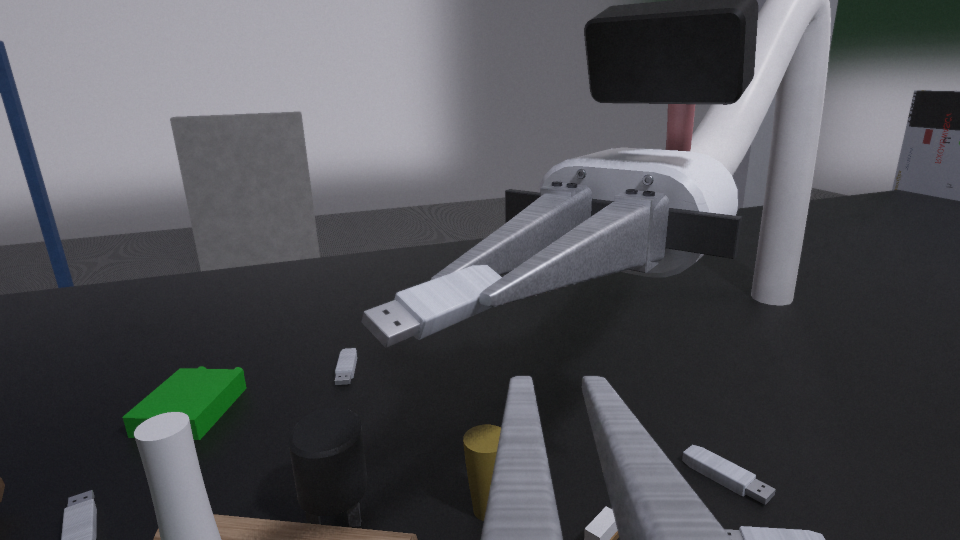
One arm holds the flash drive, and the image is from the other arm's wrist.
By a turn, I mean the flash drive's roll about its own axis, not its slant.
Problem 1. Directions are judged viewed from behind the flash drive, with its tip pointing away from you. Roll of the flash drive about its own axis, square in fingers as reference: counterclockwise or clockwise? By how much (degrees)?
counterclockwise, 24°
